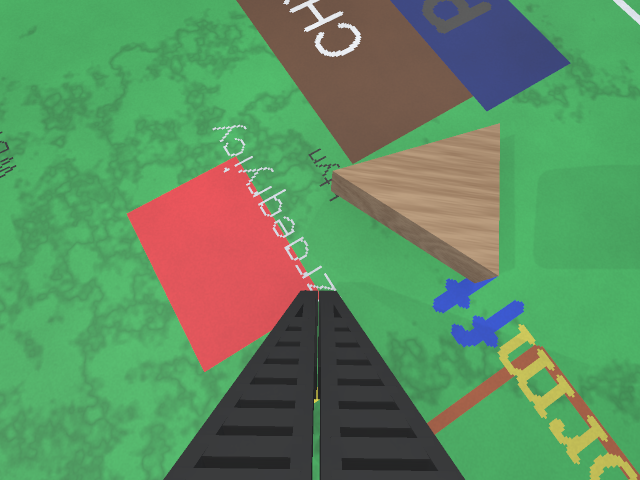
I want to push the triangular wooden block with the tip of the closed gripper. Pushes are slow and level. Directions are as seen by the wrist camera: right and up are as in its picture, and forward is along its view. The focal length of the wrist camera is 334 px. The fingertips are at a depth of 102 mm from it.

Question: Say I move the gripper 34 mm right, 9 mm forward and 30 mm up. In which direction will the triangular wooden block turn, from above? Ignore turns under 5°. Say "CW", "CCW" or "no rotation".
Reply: no rotation
